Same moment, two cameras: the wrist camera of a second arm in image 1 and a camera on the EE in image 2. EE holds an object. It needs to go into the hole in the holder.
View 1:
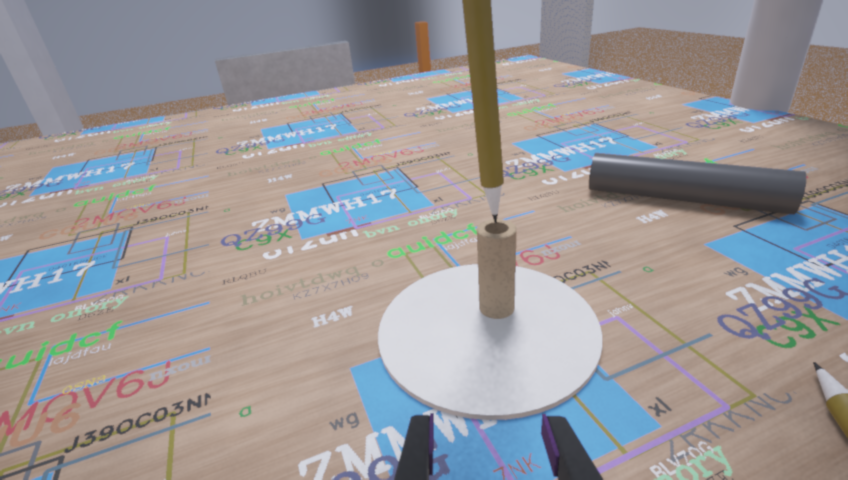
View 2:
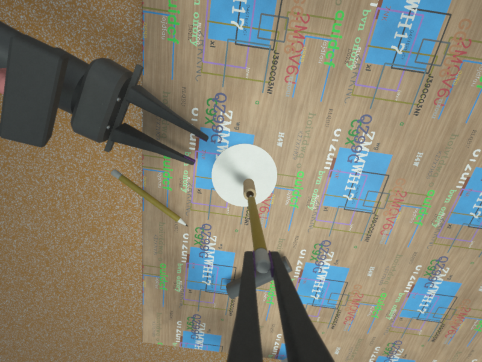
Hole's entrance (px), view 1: [496, 227]
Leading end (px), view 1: [495, 222]
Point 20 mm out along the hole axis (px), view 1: [496, 186]
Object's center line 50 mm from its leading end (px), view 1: [486, 110]
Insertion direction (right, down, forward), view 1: [0.08, 0.85, 0.51]
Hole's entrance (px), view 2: [249, 194]
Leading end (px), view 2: [250, 195]
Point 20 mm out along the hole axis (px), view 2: [250, 200]
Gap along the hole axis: 0.002 m
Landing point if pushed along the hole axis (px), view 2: [250, 194]
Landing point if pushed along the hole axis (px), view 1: [495, 227]

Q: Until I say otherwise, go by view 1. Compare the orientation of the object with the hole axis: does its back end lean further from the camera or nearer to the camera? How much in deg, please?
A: Nearer, 2°

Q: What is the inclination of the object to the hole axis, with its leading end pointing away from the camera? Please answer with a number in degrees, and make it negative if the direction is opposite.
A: 2

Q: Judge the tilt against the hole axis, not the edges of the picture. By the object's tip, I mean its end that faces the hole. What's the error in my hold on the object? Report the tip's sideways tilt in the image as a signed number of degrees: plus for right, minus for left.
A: 4°

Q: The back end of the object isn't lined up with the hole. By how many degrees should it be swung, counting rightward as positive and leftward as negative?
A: +4°

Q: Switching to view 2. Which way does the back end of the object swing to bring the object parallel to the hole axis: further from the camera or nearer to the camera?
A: Further

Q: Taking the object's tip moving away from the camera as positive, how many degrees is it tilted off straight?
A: 4°

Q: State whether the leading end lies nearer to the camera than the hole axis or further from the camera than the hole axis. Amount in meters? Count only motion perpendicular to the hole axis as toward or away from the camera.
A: 0.000 m
